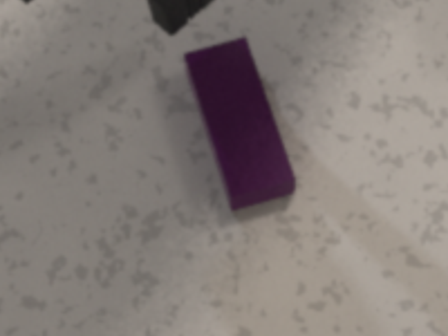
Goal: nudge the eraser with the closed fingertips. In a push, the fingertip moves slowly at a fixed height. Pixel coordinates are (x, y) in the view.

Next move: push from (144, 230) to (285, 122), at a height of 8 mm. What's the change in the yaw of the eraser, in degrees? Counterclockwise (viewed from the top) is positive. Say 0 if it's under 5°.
65

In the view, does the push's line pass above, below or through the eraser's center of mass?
Below it
